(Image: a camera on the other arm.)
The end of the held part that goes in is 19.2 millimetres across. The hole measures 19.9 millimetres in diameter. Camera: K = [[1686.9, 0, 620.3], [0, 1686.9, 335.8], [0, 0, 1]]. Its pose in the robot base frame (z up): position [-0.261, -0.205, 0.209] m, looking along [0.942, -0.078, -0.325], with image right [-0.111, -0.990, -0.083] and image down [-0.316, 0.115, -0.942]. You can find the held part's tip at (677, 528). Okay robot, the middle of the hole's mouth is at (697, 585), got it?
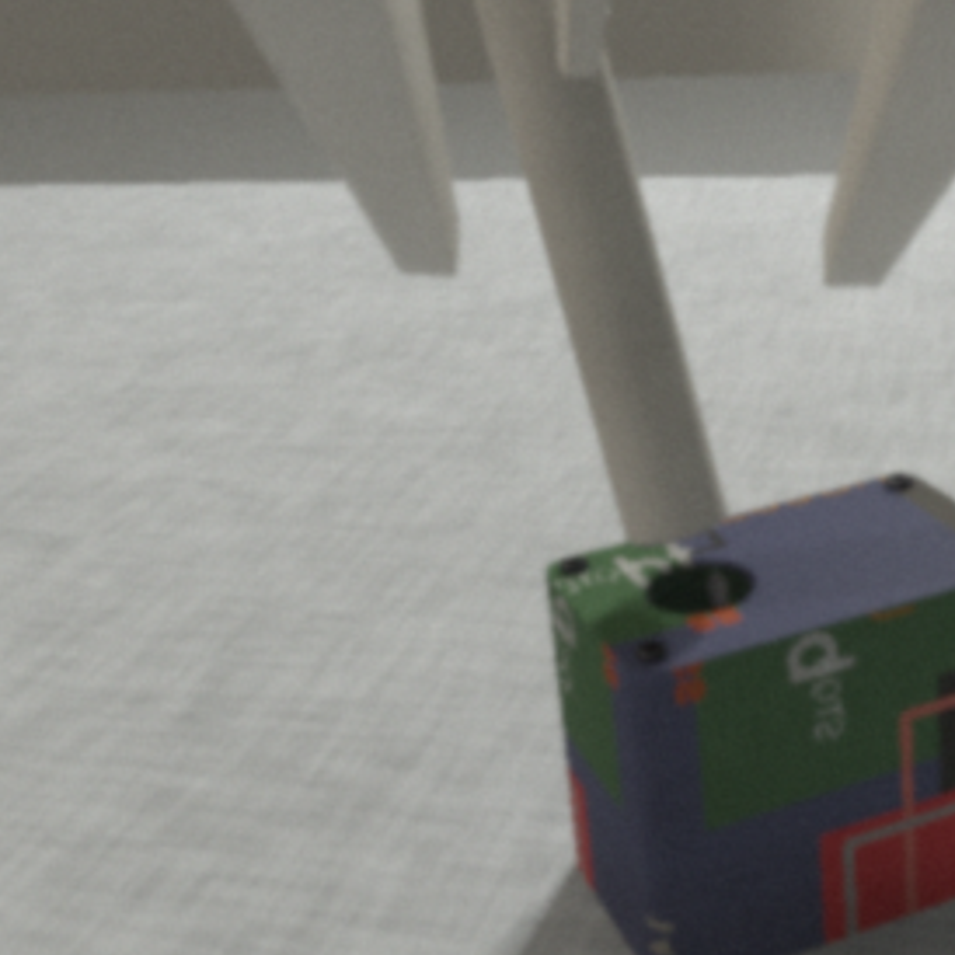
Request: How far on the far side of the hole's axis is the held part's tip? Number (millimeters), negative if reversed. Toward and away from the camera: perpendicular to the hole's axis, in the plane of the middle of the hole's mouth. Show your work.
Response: Tip at (677, 528), hole at (697, 585)
Gap along the axis ≈ 11.7 mm
Pushed straight in, it lands at (682, 586)
Its miss has a component of 0.4 px further from the camera
Scale that way ≈ 2.57 px/mm
Offset = 0.4 / 2.57 = 0.2 mm
=> 0.2

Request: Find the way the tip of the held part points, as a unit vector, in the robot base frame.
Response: [-0.18, -0.16, -0.97]

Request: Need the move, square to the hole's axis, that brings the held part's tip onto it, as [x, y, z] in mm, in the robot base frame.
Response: [-0.5, -2.7, 0.0]

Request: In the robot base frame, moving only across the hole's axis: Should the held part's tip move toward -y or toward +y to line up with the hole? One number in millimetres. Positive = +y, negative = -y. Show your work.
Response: Move to the right ≈ 2.7 mm, along [-0.11, -0.99, 0.00]
Move further from the camera ≈ -0.2 mm, along [0.99, -0.11, 0.00]
y: 2.7 × -0.99 + -0.2 × -0.11 = -2.7 mm
=> -2.7

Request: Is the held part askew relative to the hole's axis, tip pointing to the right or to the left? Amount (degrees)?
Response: 10° right

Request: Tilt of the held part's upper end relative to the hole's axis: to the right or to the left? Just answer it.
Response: Left

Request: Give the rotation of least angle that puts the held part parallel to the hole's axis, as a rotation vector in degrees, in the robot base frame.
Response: [9, -10, 0]

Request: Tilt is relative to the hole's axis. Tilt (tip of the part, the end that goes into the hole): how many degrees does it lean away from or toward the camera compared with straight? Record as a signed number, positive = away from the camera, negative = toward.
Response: -9°

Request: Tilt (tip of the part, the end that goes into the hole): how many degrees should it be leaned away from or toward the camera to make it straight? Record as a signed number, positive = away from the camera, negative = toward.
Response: 9°

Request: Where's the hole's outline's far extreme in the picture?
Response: (695, 561)

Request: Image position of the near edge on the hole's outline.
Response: (699, 612)

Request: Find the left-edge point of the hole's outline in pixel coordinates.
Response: (643, 589)

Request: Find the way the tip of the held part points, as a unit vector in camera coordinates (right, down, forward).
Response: [0.26, 0.95, 0.16]

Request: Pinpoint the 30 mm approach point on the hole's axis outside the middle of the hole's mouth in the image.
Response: (686, 433)

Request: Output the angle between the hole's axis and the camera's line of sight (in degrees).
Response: 62

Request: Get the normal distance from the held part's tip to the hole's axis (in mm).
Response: 2.7
